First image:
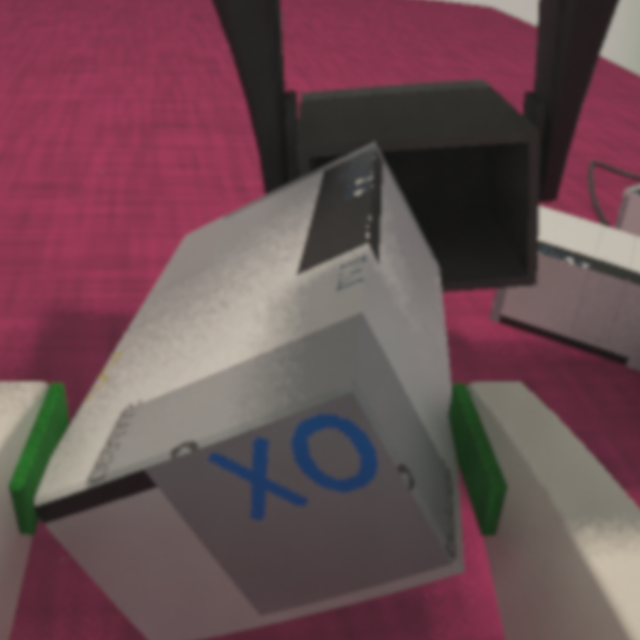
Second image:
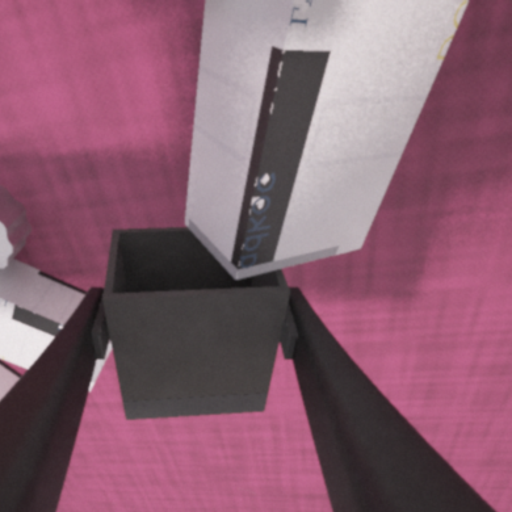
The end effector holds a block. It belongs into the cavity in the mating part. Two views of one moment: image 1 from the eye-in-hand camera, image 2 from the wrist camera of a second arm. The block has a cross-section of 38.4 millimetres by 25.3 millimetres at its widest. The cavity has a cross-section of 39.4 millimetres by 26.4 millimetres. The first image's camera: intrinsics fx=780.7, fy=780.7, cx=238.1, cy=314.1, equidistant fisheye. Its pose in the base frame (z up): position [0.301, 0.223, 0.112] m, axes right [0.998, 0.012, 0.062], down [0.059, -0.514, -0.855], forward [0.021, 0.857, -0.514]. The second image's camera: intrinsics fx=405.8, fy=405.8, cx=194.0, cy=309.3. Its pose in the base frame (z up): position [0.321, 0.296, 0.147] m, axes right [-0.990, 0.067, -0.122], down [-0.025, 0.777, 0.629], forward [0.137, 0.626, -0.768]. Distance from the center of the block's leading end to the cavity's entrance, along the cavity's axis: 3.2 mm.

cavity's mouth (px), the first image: (424, 218)
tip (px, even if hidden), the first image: (311, 248)
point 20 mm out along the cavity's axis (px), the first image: (439, 263)
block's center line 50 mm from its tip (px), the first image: (271, 410)
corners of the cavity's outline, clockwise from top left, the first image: (308, 157), (529, 141), (527, 276), (322, 292)
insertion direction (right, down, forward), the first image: [0.09, -0.46, 0.88]
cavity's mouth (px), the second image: (193, 257)
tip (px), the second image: (271, 237)
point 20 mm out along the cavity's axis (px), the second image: (193, 183)
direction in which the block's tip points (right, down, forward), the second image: [-0.10, 0.74, 0.66]
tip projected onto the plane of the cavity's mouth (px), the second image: (270, 248)
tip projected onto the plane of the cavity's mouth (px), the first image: (311, 241)

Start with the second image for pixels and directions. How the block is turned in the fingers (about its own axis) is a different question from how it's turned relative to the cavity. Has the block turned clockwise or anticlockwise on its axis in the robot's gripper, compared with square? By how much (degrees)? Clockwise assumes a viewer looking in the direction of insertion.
anticlockwise, 30°

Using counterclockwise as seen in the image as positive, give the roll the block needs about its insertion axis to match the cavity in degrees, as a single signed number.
-23

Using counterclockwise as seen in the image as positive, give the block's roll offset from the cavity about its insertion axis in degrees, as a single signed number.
23

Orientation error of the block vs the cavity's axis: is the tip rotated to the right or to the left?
left

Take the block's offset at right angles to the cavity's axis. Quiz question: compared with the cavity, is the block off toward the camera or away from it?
Away from it

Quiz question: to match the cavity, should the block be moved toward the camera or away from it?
Toward it

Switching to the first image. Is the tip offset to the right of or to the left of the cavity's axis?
left

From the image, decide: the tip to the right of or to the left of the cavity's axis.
left
